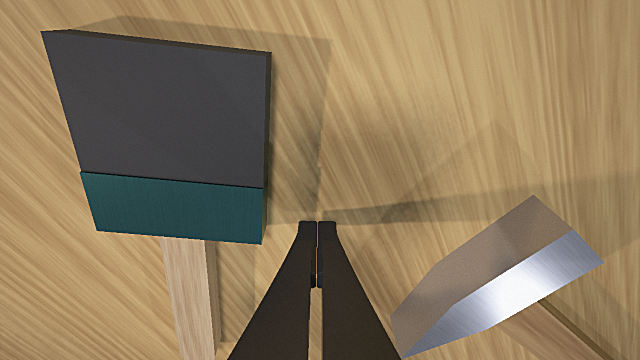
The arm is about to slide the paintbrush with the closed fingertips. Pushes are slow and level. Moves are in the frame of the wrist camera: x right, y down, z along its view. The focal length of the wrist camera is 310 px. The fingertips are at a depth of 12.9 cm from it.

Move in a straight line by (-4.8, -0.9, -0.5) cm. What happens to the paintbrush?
It slides along with almost no turn.

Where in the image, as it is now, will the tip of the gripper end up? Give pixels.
(198, 207)

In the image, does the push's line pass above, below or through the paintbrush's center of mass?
Through it

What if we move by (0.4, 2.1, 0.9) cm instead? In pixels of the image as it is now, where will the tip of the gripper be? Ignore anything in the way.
(325, 270)
